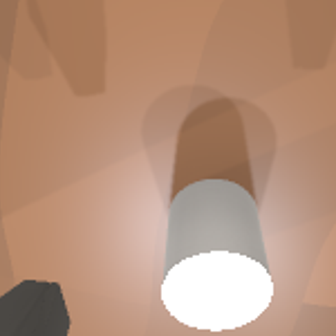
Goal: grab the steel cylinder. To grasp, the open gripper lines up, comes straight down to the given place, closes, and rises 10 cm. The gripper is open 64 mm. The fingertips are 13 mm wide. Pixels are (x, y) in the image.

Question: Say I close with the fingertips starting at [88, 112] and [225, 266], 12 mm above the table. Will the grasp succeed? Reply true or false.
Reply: false
